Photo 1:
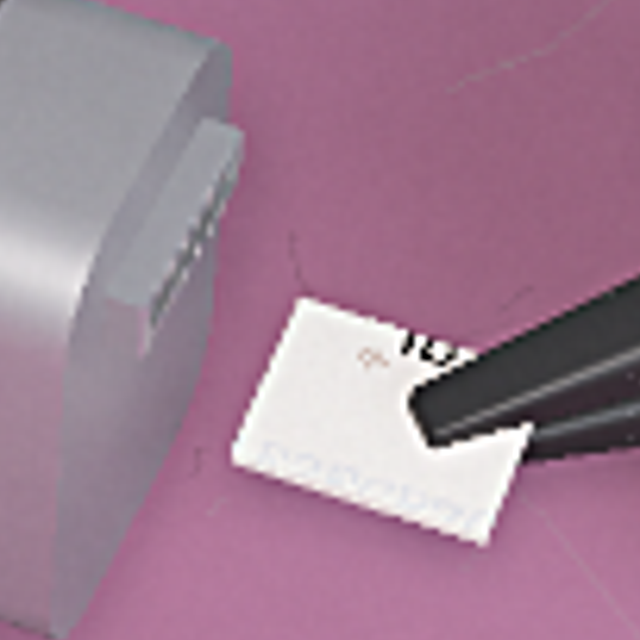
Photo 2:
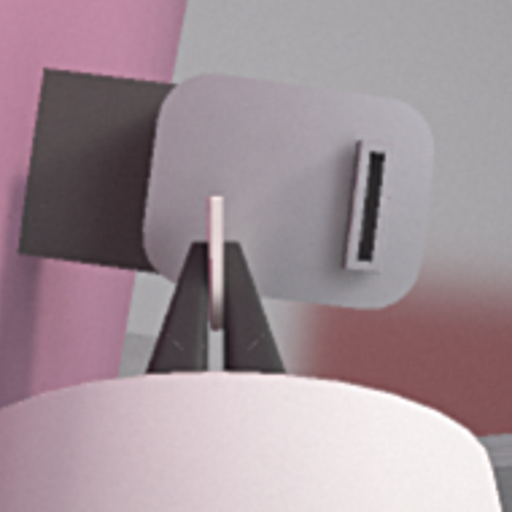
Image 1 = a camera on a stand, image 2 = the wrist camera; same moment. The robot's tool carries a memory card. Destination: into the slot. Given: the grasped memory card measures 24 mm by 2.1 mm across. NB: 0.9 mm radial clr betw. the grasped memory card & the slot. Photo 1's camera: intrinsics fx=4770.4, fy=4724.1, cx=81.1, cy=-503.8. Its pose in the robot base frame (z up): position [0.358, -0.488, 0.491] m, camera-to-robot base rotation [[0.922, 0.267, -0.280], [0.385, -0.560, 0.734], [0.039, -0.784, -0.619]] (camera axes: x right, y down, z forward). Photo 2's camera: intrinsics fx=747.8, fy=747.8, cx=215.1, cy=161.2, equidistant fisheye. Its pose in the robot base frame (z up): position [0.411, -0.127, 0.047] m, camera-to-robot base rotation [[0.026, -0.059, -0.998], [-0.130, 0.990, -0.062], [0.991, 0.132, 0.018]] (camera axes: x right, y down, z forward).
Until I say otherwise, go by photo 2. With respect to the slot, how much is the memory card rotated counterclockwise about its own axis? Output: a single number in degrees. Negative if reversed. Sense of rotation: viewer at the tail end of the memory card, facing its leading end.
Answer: 8

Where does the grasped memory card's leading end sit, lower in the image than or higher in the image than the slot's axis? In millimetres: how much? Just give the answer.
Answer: lower, 9.7 mm

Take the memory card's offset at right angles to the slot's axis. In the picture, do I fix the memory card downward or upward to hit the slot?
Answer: Fix it upward in the picture.
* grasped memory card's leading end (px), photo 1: (265, 378)
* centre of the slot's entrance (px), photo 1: (193, 243)
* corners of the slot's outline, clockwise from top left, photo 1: (235, 158), (233, 180), (150, 331), (152, 308)
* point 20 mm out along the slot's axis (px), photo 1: (358, 298)
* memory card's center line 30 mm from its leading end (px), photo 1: (501, 454)
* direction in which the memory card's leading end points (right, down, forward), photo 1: [-0.93, -0.25, 0.28]
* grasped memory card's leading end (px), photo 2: (211, 251)
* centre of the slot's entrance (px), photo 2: (371, 206)
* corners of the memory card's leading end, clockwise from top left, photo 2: (206, 196), (215, 196), (216, 305), (206, 305)
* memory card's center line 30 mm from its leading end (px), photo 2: (216, 263)
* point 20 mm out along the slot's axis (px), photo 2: (393, 206)
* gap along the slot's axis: 5.7 mm
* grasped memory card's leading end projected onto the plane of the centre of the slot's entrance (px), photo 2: (210, 249)
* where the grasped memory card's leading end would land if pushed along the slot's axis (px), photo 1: (221, 364)
